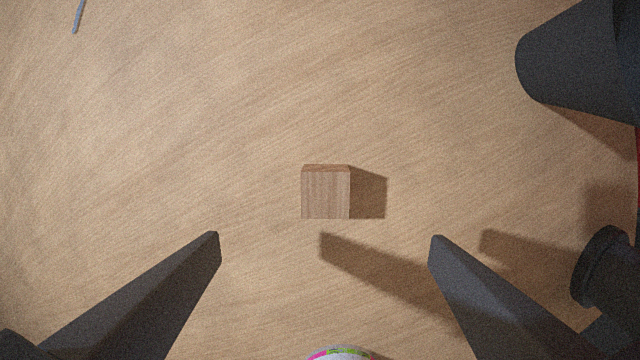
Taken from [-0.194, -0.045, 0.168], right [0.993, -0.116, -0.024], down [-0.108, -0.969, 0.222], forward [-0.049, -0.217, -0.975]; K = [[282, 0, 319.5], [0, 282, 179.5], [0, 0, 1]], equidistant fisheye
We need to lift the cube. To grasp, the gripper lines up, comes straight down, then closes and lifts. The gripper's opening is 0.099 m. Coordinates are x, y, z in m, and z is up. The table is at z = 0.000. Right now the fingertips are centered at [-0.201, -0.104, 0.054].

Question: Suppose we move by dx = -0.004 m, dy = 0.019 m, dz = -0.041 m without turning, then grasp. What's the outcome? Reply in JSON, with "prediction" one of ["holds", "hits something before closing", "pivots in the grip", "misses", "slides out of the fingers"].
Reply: {"prediction": "holds"}

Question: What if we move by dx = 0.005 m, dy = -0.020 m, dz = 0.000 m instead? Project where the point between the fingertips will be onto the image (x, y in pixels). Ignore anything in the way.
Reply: [340, 287]

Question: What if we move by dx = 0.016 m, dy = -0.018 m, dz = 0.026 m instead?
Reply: [370, 314]

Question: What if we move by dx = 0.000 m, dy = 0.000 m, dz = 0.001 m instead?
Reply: [324, 253]

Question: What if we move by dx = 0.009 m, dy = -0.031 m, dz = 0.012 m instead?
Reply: [351, 318]
